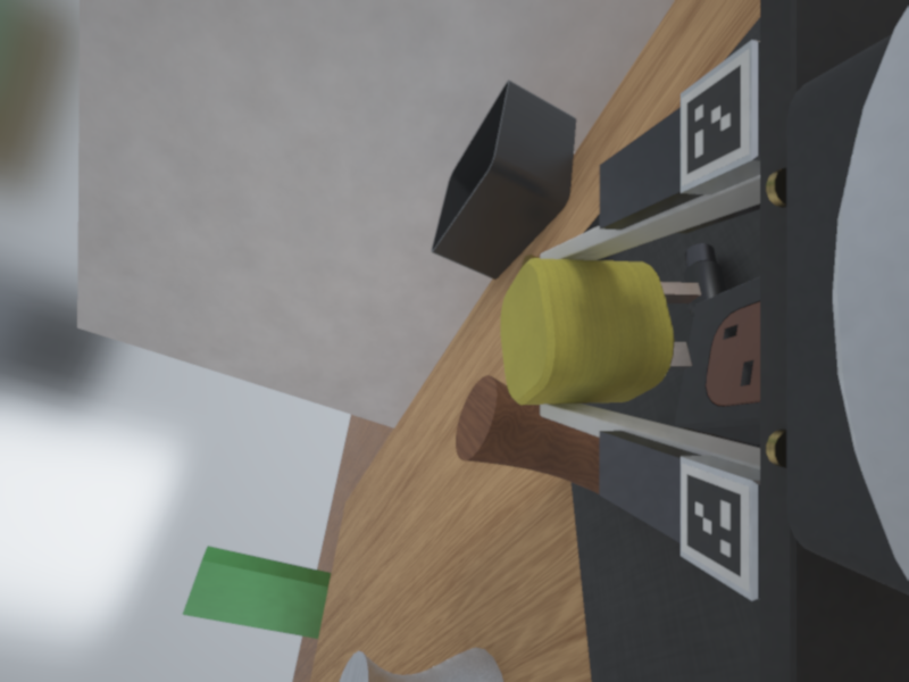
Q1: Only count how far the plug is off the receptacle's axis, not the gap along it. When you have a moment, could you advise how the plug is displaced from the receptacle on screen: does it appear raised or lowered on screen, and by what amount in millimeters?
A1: Lowered, 2.4 mm

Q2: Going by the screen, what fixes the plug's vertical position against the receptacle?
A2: Bring it higher

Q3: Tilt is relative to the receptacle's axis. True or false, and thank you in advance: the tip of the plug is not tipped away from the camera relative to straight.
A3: False

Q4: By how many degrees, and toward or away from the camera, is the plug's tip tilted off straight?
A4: 8 degrees, away from the camera.

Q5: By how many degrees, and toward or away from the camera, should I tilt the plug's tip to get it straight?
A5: 8 degrees, toward the camera.

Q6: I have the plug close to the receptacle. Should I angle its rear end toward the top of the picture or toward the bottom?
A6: Top

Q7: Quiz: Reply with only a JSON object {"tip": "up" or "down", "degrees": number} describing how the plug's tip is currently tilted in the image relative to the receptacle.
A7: {"tip": "up", "degrees": 17}

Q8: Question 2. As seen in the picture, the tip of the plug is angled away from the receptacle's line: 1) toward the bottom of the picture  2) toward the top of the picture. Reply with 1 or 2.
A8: 2

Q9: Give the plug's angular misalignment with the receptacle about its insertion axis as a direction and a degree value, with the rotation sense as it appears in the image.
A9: anticlockwise 10 deg

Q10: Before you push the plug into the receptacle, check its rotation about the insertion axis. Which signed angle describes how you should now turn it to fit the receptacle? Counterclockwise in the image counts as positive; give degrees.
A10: -10°

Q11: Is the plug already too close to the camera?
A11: No
